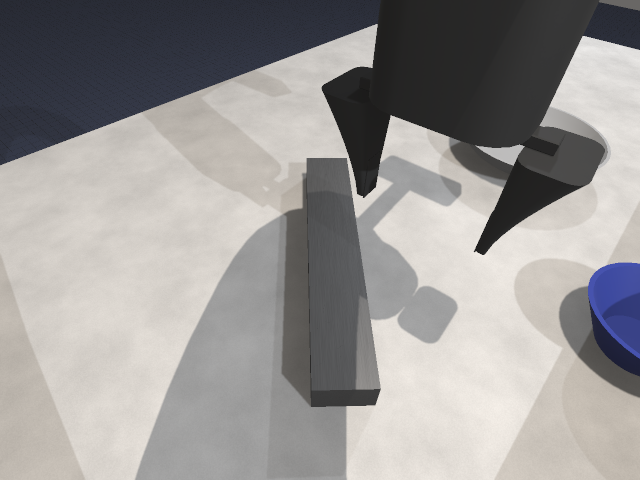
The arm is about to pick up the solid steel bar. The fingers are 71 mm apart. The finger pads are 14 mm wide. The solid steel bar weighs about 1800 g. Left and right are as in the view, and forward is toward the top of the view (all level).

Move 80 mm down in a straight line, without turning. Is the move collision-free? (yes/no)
no
